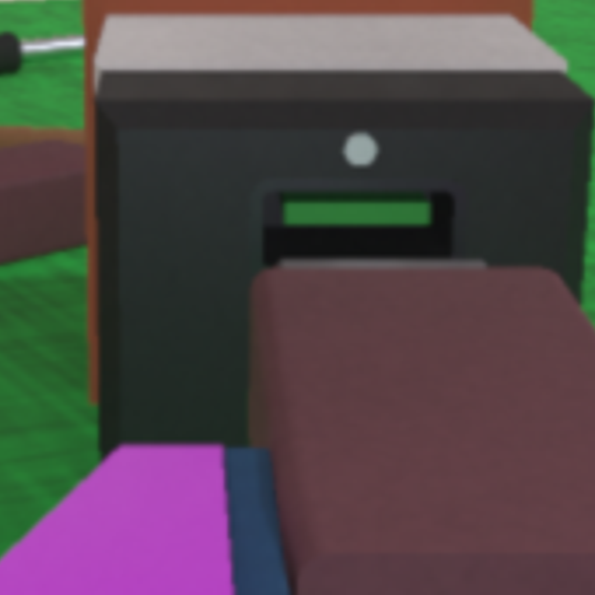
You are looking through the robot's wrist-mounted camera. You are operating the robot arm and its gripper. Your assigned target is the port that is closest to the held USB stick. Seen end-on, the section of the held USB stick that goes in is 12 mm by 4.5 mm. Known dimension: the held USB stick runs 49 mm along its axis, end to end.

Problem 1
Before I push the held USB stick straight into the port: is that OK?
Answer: Yes. It's lined up and straight, so push it straight in.
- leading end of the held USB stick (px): (380, 296)
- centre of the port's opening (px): (357, 229)
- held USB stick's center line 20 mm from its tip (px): (420, 408)
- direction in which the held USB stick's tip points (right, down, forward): [0.00, -0.33, 0.95]
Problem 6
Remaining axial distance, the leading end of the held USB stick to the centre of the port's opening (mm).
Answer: Unclear from nearly end-on: roughly 15 to 28 mm. A side view would settle it.
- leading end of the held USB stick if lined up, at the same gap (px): (382, 296)
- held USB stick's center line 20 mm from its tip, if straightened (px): (420, 408)
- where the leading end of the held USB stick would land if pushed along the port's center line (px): (356, 229)
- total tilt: 0°
